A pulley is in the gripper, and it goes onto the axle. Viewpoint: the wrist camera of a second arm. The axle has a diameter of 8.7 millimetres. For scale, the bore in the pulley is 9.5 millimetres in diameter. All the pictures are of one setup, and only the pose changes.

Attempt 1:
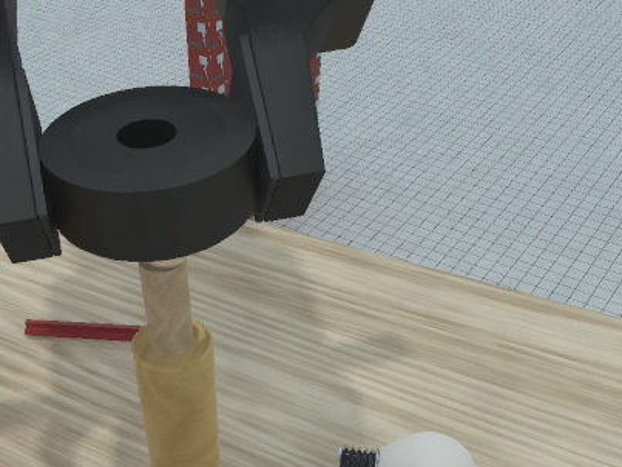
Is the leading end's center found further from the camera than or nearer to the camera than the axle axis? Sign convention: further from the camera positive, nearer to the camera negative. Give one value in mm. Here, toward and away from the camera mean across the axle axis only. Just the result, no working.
0

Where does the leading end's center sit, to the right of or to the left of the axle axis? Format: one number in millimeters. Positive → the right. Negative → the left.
0

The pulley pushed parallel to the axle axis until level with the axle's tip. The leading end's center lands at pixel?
(160, 256)

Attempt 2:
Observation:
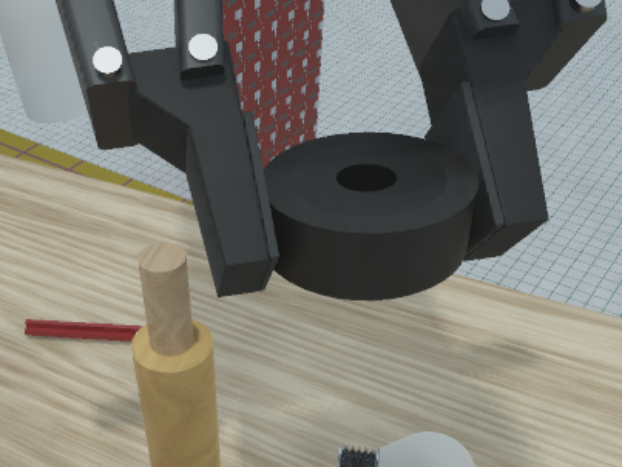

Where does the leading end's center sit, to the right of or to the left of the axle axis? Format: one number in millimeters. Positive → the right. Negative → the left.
34

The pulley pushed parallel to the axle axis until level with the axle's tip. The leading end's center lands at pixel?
(360, 250)

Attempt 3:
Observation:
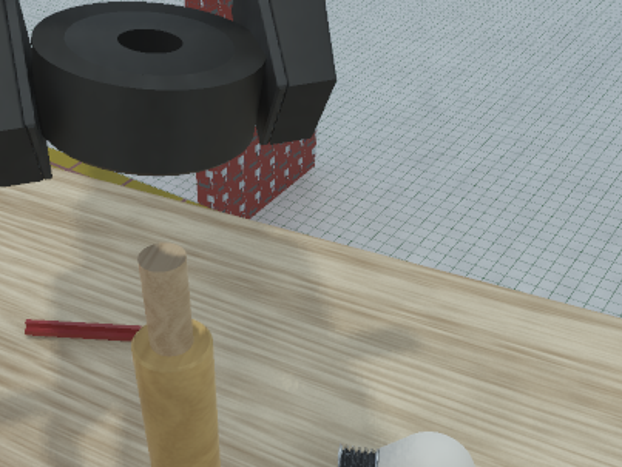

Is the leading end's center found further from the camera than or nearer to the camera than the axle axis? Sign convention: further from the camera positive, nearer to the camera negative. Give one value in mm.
2

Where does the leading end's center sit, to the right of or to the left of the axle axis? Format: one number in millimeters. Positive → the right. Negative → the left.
0

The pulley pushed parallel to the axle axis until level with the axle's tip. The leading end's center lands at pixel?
(160, 251)

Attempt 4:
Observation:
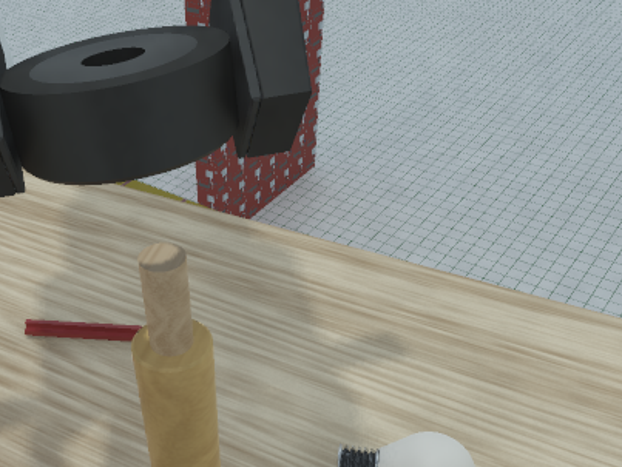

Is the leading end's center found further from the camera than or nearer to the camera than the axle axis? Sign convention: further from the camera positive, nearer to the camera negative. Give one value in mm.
-1

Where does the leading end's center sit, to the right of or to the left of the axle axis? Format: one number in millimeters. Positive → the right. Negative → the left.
-3

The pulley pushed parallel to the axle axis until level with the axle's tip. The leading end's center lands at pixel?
(146, 263)

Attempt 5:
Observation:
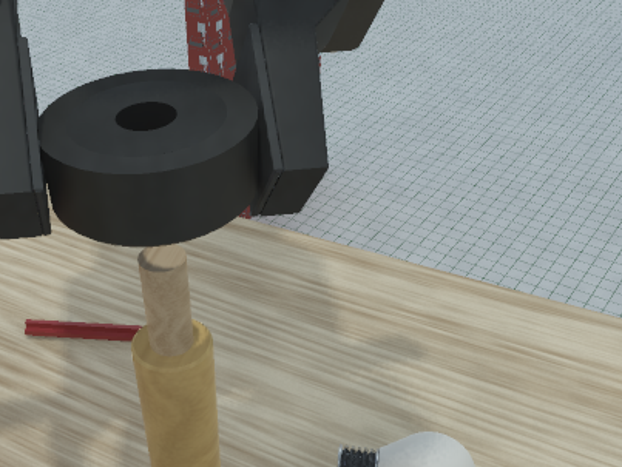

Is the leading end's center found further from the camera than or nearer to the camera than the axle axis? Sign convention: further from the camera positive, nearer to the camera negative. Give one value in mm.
0

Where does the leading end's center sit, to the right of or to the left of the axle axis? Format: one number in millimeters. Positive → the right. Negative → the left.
0

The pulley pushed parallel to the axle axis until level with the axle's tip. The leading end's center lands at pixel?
(162, 258)

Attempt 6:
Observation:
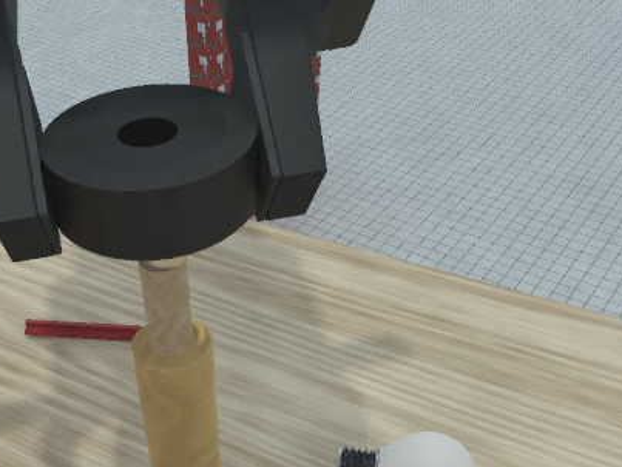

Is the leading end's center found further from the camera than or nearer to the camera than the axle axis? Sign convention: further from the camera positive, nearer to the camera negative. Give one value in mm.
0

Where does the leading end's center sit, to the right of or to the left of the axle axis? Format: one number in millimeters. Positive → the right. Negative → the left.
0

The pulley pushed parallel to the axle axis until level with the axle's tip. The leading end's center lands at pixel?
(161, 257)
